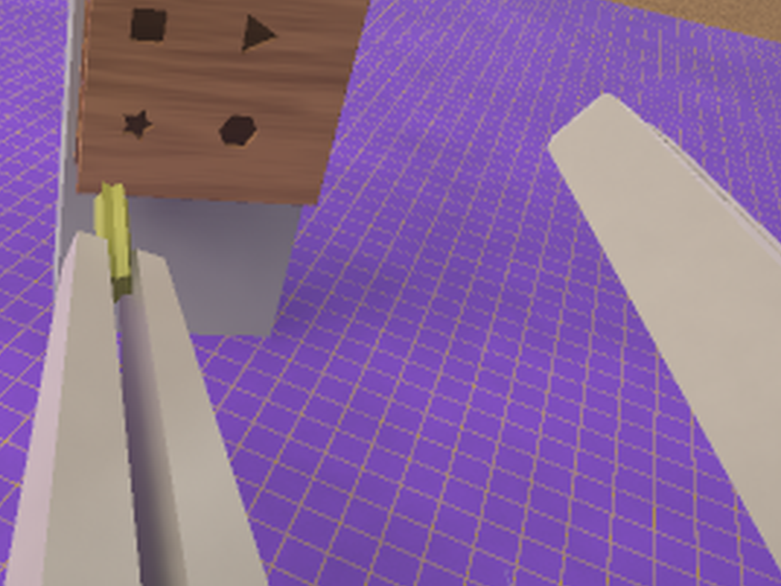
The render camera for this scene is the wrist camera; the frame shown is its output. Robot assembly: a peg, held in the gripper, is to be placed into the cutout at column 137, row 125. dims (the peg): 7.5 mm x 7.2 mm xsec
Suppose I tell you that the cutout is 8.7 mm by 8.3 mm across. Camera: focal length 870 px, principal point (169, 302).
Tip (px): (111, 194)
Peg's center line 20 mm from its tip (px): (114, 241)
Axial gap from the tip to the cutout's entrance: 17 mm
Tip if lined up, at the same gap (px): (143, 159)
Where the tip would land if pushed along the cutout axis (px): (107, 159)

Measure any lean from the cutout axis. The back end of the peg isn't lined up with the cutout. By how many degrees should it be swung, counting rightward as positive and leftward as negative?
+2°

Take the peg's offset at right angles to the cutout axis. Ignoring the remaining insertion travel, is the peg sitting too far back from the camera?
Yes.

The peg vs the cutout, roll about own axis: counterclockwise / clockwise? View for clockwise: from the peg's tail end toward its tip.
Clockwise

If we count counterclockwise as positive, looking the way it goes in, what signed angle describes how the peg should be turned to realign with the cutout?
16°

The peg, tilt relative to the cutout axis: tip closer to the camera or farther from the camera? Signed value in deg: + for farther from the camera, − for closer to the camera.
2

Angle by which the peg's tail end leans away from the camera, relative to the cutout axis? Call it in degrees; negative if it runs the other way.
-2
